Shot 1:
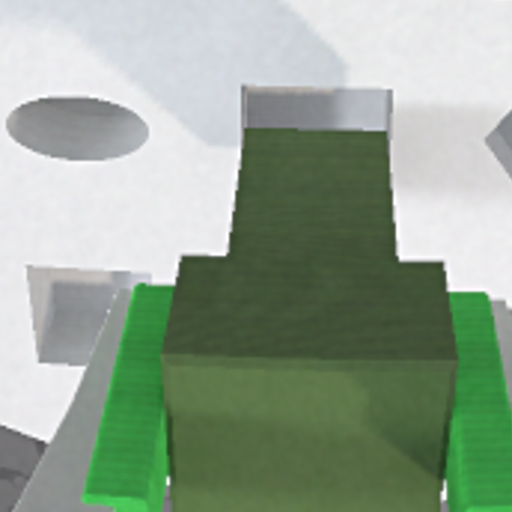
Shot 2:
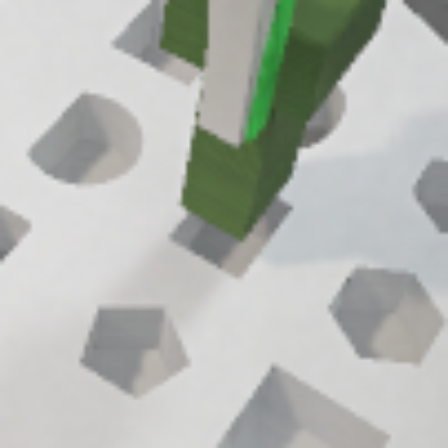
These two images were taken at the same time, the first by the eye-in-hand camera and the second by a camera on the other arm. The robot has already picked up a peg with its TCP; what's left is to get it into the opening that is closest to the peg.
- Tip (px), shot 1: (314, 172)
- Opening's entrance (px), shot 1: (315, 137)
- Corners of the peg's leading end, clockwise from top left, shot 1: (244, 127), (386, 130), (382, 216), (245, 212)
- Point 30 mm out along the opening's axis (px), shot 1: (313, 224)
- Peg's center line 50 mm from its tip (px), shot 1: (310, 349)
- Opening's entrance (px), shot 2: (231, 222)
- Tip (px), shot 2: (236, 190)
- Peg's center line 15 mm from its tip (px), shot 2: (245, 151)
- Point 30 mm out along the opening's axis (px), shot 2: (250, 144)
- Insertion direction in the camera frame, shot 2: [0.02, 0.47, 0.88]
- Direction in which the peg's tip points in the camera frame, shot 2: [0.02, 0.47, 0.88]
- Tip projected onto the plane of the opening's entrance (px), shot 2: (229, 220)
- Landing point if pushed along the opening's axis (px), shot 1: (315, 140)

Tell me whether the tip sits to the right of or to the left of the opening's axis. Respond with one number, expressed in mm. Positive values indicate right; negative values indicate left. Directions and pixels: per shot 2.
-1

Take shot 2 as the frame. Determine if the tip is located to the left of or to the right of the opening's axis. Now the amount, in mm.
Left, 1 mm
